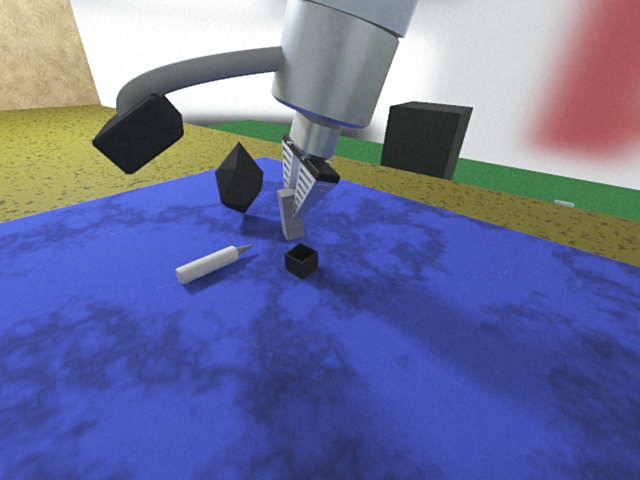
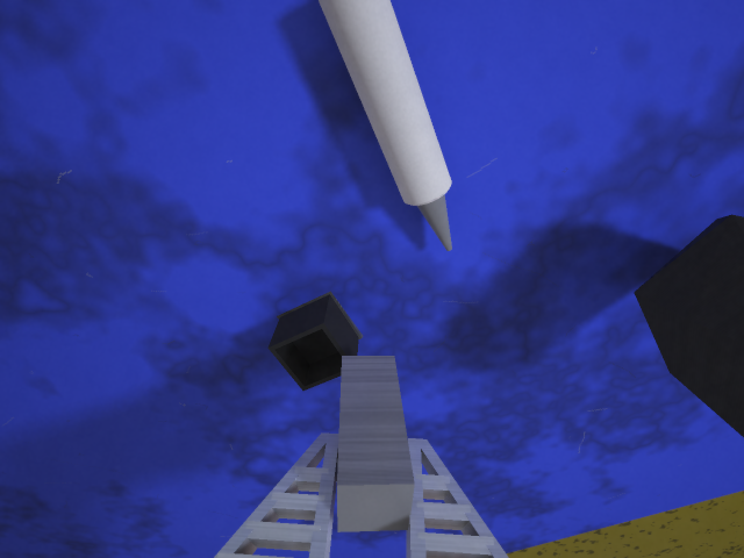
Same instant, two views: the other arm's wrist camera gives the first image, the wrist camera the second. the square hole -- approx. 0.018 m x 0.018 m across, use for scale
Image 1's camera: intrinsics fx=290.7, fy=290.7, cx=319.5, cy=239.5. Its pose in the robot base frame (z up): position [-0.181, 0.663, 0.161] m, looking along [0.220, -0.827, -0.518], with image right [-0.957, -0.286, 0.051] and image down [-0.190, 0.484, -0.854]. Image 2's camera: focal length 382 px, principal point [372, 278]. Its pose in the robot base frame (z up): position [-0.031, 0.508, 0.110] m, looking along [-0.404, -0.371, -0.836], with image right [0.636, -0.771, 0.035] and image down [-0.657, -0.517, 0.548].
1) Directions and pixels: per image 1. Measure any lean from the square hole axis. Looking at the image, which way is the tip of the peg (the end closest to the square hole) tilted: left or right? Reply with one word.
right

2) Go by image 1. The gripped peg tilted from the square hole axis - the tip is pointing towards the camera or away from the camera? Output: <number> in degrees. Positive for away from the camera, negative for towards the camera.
-3

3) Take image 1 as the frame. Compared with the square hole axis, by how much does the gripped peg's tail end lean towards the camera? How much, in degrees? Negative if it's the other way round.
-3

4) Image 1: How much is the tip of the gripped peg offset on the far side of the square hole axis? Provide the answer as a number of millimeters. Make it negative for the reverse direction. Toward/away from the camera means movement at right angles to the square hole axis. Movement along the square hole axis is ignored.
+17

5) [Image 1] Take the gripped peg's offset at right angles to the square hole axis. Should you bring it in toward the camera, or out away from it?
In toward the camera

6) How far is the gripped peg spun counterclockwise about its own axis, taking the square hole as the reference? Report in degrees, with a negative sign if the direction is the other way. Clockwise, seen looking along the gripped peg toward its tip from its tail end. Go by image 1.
-30

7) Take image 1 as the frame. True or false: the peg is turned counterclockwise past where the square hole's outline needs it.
False
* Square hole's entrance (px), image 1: [301, 252]
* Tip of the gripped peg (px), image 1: [293, 234]
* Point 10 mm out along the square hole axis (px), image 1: [300, 243]
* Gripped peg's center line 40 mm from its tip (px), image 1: [288, 193]
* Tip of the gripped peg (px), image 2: [367, 376]
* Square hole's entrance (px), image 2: [312, 358]
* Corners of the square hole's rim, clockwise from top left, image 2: [274, 349], [322, 328], [350, 368], [304, 386]
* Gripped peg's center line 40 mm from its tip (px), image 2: [374, 502]
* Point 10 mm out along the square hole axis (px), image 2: [308, 380]
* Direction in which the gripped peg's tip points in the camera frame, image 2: [-0.05, -0.45, 0.89]
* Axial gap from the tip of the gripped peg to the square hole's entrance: 8 mm
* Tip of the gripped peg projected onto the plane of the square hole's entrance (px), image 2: [368, 358]
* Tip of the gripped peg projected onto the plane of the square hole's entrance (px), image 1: [294, 241]

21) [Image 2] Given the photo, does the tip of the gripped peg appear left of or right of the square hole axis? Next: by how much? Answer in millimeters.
Right, 18 mm
